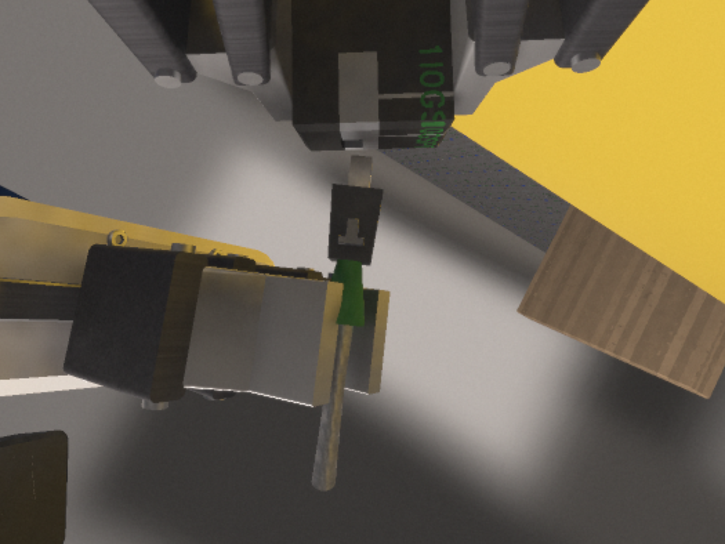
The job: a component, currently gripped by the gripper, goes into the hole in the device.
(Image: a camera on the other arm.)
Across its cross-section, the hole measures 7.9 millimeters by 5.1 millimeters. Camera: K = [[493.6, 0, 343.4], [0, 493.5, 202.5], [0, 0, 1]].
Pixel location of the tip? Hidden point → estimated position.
(362,160)

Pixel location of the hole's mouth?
(352,143)

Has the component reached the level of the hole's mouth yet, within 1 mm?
No

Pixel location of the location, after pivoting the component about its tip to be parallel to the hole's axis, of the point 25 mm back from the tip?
(364,272)

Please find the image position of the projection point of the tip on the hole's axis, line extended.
(352,162)

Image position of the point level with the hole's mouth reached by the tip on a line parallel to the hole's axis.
(361,141)

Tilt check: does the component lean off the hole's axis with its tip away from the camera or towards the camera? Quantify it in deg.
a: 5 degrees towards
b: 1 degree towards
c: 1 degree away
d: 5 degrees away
d

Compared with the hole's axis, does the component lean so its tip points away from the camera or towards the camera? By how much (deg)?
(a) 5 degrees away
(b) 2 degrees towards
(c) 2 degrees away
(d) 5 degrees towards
a

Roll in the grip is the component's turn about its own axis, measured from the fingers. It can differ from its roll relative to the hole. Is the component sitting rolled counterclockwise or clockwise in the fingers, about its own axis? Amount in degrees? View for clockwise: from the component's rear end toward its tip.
28 degrees clockwise

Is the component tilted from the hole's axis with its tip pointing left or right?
Right

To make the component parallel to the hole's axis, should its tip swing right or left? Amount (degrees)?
8 degrees left

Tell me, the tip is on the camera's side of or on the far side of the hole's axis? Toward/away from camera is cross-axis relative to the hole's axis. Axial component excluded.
Camera's side
